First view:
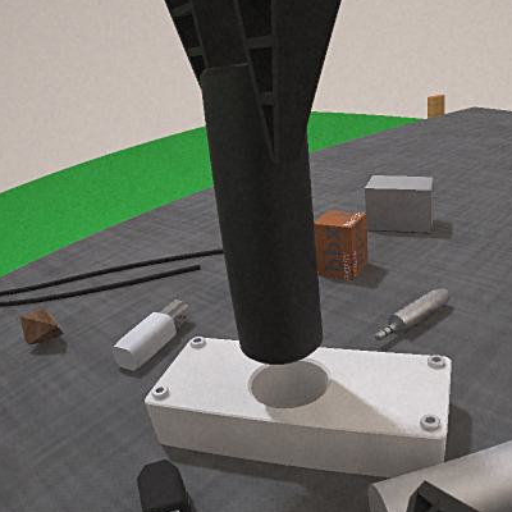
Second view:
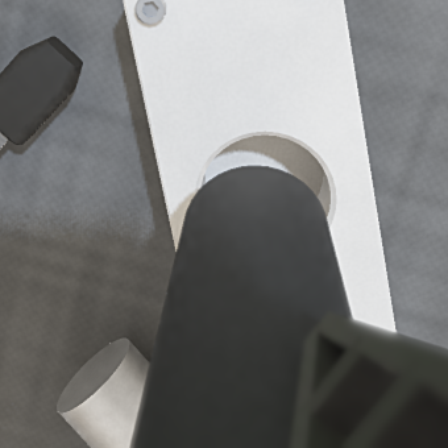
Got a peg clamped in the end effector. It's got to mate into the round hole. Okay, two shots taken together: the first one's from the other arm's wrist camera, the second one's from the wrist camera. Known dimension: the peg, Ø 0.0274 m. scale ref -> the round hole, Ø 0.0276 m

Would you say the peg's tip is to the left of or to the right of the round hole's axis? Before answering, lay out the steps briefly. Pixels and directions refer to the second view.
Tip at [255, 232], round hole at [265, 199]
Gap along the axis ≈ 17.2 mm
Pushed straight in, it lands at [254, 201]
Its miss has a component of 10.2 px to the left
Scale that way ≈ 4.78 px/mm
Offset = 10.2 / 4.78 = 2.1 mm
Answer: Left
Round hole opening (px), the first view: [289, 380]
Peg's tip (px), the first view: [281, 343]
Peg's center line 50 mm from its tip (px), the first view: [263, 195]
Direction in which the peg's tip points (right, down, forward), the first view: [0.05, 0.86, 0.51]
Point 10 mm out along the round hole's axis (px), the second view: [265, 216]
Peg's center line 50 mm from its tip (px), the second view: [256, 382]
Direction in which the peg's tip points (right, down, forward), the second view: [0.09, -0.21, 0.97]
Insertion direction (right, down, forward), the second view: [0.09, -0.21, 0.97]
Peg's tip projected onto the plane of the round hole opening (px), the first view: [287, 384]
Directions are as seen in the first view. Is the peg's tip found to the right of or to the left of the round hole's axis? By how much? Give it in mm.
Left, 0.8 mm
